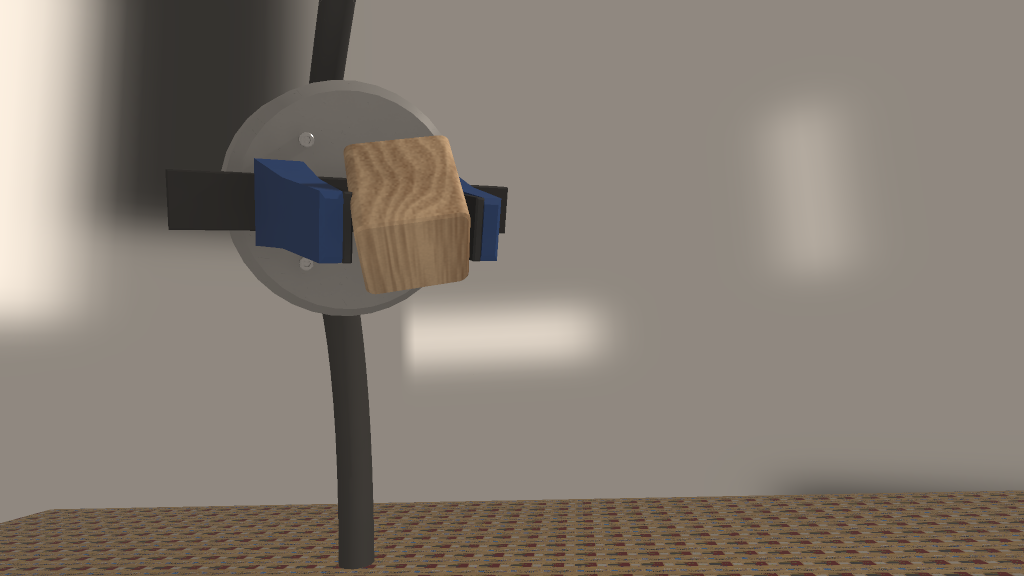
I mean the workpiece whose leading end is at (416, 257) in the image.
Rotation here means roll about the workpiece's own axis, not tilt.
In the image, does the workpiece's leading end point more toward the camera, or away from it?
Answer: toward

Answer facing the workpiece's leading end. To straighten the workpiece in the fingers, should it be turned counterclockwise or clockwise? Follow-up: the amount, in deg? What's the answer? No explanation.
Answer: 17° clockwise

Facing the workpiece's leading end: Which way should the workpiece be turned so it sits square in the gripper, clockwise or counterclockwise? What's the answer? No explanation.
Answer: clockwise

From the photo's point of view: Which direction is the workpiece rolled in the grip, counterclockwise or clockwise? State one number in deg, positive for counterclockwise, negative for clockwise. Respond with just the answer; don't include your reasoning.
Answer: 17

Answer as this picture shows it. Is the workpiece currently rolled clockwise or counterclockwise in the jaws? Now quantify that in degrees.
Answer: 17° counterclockwise
